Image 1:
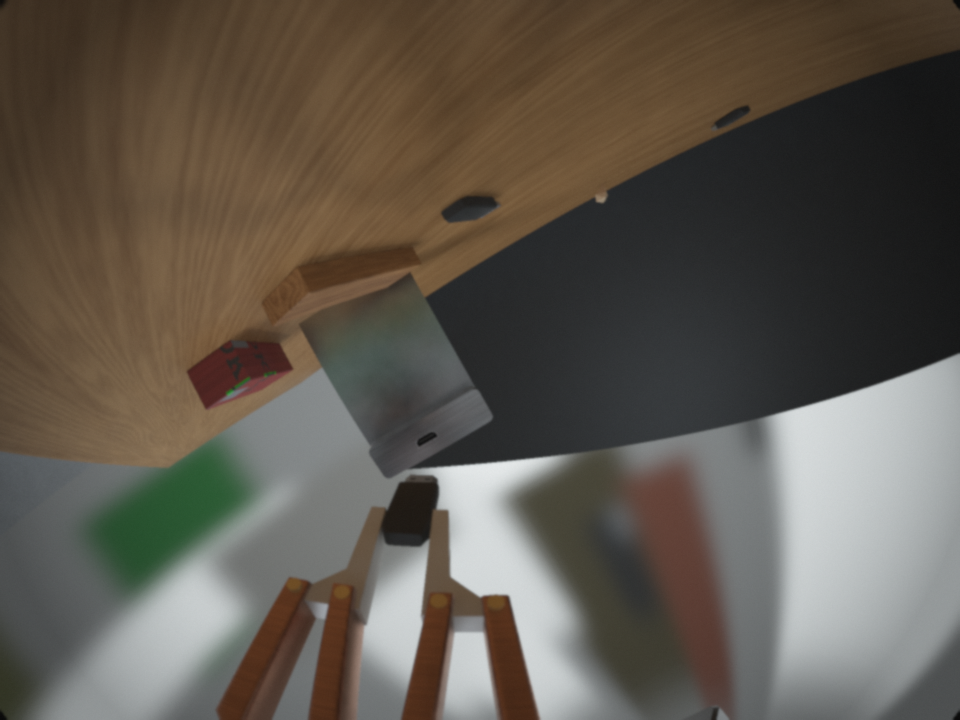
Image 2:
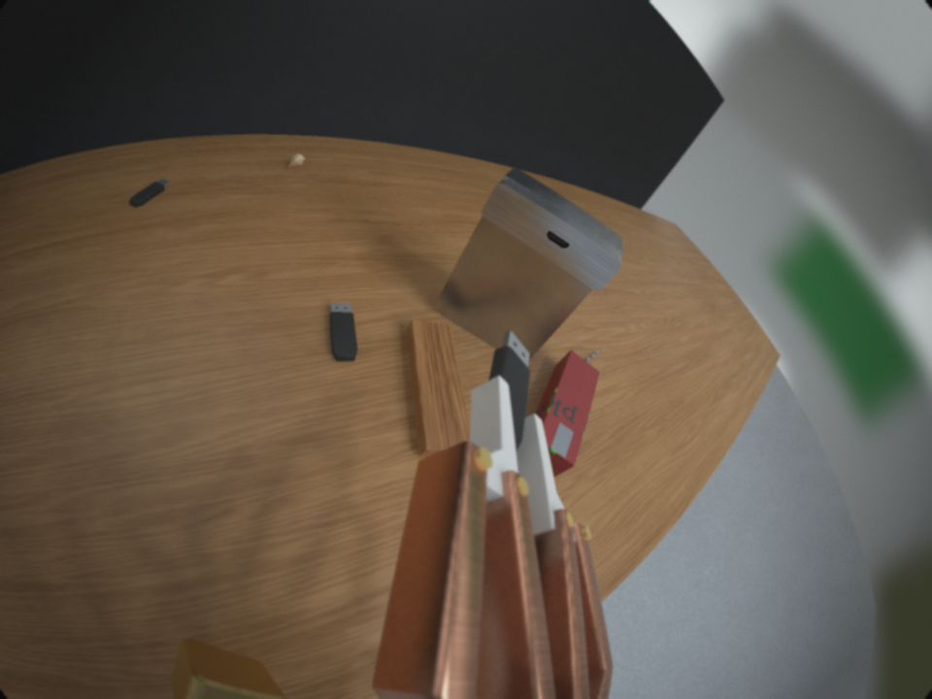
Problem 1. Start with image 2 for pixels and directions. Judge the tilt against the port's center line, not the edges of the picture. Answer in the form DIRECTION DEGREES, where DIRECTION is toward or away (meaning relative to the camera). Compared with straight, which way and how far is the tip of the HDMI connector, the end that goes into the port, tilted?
toward 5

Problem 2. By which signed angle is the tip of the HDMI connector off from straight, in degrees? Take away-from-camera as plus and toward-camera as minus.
-5°

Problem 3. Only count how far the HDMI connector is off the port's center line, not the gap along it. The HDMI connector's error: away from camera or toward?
Away from the camera.

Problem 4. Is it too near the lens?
No

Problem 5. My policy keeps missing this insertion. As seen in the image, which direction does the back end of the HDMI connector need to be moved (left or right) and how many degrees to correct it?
Left, 9 degrees

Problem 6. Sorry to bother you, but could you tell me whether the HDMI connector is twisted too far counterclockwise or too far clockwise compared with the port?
Clockwise

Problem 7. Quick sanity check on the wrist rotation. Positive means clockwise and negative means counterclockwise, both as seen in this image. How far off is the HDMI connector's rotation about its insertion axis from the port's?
29°

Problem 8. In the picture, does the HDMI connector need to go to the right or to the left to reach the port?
It needs to go to the right.

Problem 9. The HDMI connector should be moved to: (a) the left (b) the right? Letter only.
b
